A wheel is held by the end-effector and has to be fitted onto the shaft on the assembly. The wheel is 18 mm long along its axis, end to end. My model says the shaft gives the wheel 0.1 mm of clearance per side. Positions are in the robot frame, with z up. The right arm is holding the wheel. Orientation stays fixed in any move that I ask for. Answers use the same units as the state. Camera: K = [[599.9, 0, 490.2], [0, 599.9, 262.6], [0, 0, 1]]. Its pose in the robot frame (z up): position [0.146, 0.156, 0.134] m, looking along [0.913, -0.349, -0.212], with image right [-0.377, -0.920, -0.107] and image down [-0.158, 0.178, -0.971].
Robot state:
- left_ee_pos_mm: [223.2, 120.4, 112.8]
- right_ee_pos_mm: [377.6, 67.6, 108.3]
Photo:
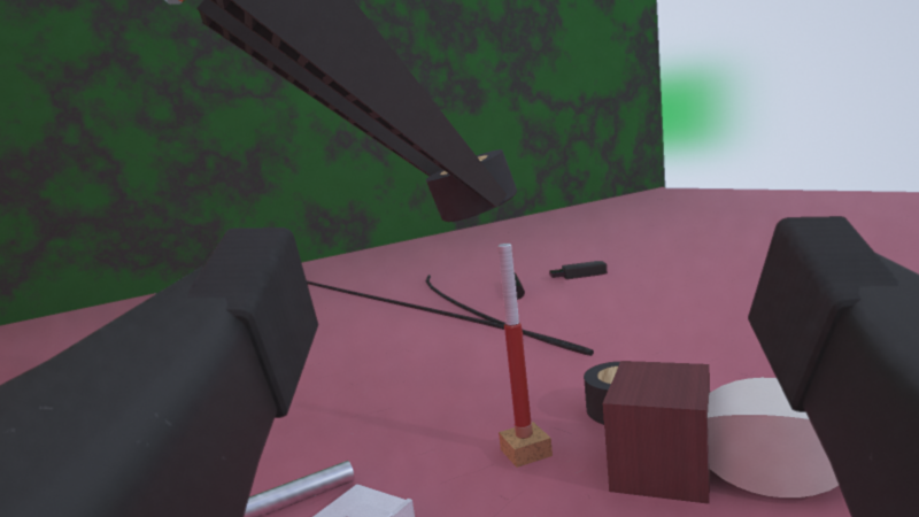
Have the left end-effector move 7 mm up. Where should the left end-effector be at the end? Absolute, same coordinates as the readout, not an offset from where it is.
[223.2, 120.4, 119.8]
